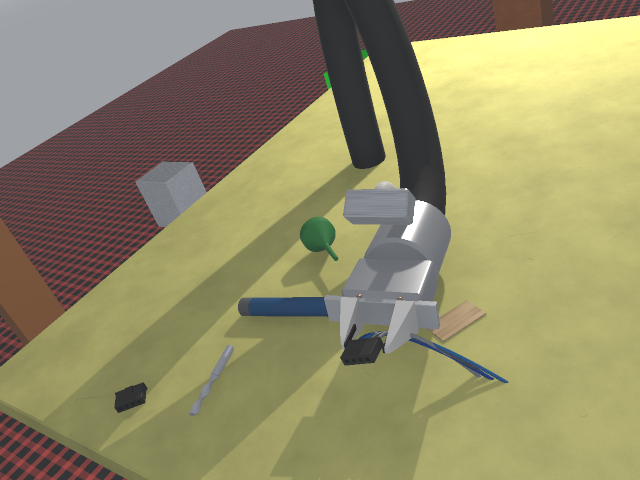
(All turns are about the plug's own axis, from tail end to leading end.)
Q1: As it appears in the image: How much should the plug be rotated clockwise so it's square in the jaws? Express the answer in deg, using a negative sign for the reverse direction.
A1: 17
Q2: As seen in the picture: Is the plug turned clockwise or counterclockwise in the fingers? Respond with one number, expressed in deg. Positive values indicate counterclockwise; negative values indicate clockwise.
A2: 17
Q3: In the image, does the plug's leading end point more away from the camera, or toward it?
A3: Toward
